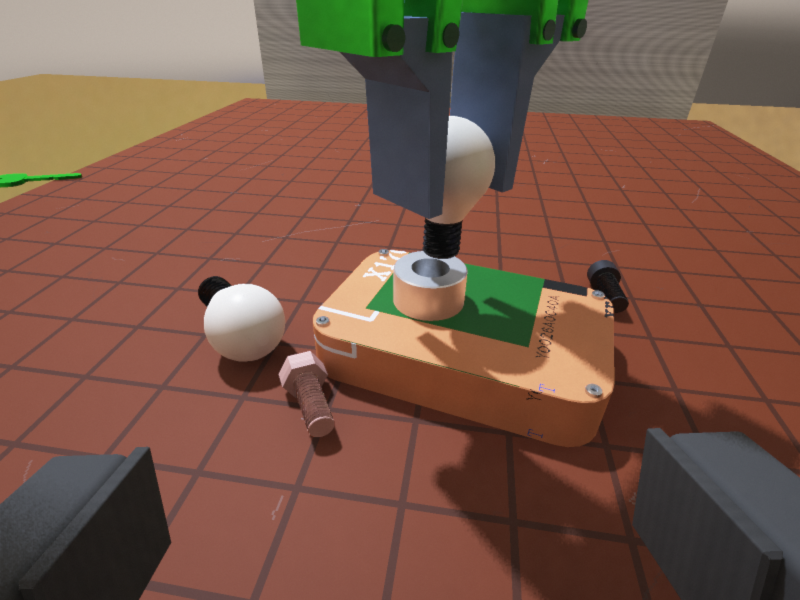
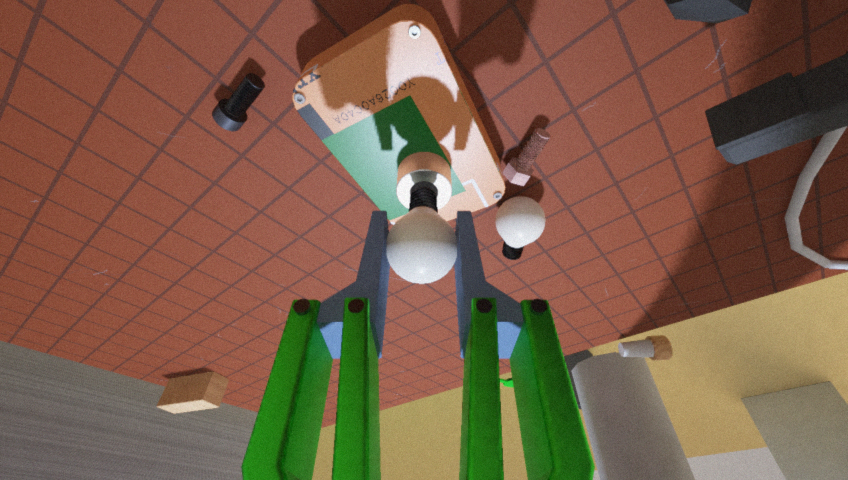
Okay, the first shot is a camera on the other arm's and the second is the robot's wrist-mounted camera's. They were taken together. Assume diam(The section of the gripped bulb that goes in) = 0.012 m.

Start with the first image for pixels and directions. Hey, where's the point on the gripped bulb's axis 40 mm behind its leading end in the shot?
x=452, y=119

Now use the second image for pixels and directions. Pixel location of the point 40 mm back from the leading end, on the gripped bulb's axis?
x=420, y=275

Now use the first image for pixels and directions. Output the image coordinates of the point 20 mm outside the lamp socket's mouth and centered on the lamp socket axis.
x=433, y=211

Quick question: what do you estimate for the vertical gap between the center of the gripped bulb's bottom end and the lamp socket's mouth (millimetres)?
7.8 mm

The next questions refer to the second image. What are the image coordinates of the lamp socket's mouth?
x=424, y=192

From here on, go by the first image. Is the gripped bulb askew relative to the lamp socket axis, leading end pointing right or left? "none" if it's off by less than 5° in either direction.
none

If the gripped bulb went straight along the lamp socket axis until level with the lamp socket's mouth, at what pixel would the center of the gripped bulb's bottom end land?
x=439, y=272

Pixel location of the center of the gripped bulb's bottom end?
x=440, y=251

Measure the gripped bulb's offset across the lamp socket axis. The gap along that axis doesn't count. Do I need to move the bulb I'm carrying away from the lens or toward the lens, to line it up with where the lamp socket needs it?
I need to move it away from the lens.

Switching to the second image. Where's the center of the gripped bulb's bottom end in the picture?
x=423, y=197

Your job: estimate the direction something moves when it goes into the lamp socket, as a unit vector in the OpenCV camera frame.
[0.00, -0.73, 0.68]

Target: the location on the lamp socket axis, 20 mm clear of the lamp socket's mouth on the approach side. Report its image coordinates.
x=423, y=225

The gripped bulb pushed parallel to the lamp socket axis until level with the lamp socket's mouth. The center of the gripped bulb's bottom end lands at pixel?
x=423, y=185

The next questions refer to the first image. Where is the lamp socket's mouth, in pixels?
x=430, y=267
